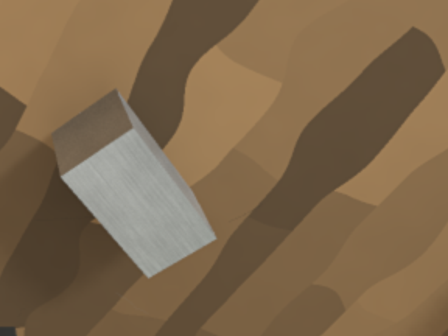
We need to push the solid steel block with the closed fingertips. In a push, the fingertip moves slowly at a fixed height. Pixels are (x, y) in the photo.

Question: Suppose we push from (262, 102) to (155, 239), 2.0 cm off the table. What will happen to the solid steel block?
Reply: It slides, and turns clockwise by about 40° (seen from above).
